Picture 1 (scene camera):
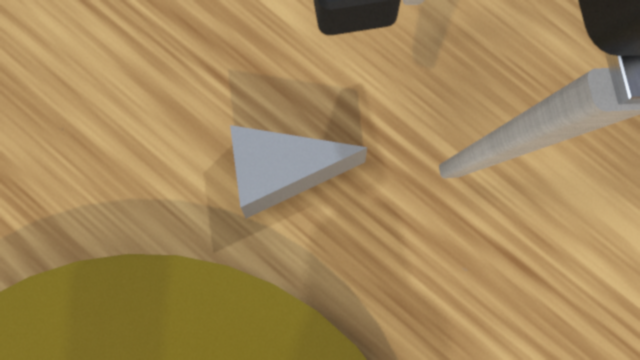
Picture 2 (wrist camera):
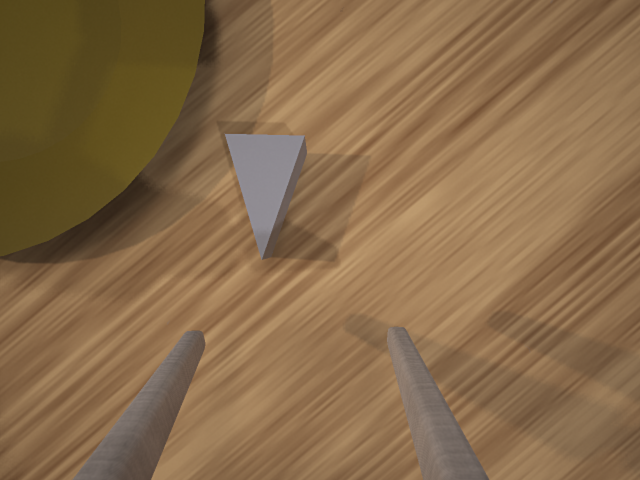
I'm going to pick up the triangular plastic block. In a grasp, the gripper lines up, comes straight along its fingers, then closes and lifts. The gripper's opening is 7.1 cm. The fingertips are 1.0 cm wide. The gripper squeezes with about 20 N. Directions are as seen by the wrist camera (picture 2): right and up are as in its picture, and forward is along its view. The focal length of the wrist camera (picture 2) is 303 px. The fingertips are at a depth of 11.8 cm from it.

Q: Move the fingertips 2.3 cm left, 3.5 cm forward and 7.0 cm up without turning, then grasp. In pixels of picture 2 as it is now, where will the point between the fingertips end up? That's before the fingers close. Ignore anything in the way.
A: (256, 175)

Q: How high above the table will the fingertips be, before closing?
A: 1.6 cm

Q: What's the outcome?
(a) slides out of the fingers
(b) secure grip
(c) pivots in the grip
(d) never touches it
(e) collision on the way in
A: b

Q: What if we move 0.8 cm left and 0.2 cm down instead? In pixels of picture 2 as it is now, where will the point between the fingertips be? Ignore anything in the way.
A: (275, 342)

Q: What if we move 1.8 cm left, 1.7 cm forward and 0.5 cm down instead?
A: (258, 335)

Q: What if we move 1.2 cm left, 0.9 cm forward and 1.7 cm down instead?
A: (268, 371)

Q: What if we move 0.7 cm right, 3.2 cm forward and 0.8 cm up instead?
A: (316, 300)

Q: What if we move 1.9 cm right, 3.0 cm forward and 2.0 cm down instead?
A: (339, 358)

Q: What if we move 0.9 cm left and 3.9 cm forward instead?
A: (284, 313)
